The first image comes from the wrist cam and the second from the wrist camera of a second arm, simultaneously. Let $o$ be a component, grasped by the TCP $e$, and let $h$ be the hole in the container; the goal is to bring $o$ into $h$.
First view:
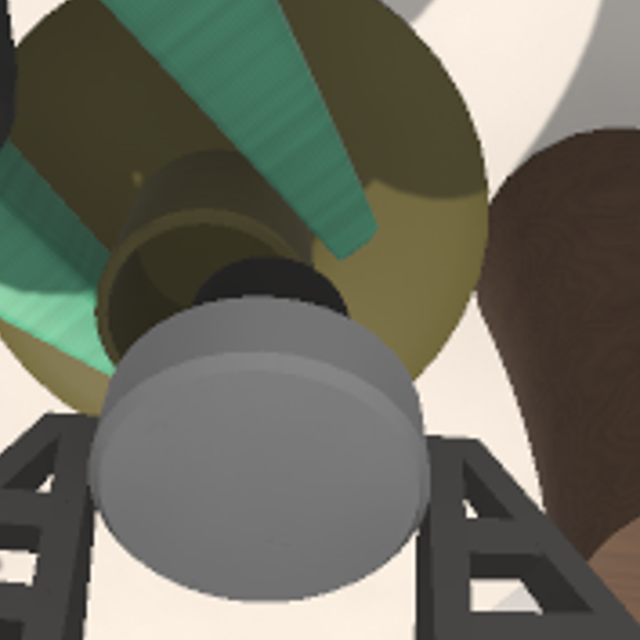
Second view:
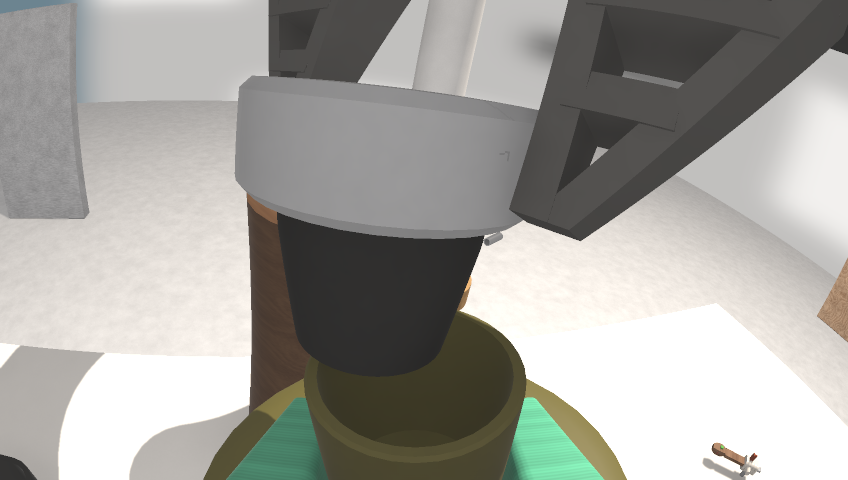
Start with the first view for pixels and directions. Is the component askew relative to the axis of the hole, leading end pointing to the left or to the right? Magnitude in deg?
Right, 1 deg

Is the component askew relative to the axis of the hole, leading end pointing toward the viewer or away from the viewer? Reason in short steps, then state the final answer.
If it were straight, the component would be seen about 24° from end-on
It's seen about 34° from end-on
Its rear end leans 34 - 24 = 10° away from the viewer, so its leading end points toward the viewer
=> Toward

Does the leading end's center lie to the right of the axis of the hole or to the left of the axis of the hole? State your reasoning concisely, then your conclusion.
Leading end at (268, 325), hole at (205, 317)
Gap along the axis ≈ 1.6 mm
Pushed straight in, it lands at (268, 319)
Its miss has a component of 63.2 px to the right
Scale that way ≈ 9.73 px/mm
Offset = 63.2 / 9.73 = 6.5 mm
=> Right
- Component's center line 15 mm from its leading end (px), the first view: (263, 418)
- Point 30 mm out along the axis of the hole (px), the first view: (181, 473)
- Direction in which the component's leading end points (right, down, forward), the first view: [0.04, -0.60, 0.80]
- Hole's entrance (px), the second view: (415, 367)
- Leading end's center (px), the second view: (369, 329)
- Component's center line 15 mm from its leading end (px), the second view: (383, 197)
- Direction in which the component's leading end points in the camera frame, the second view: [-0.13, 0.94, 0.32]
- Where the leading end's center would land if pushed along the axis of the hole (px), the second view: (370, 340)

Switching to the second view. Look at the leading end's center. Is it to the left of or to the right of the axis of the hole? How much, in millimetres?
Left, 4.7 mm
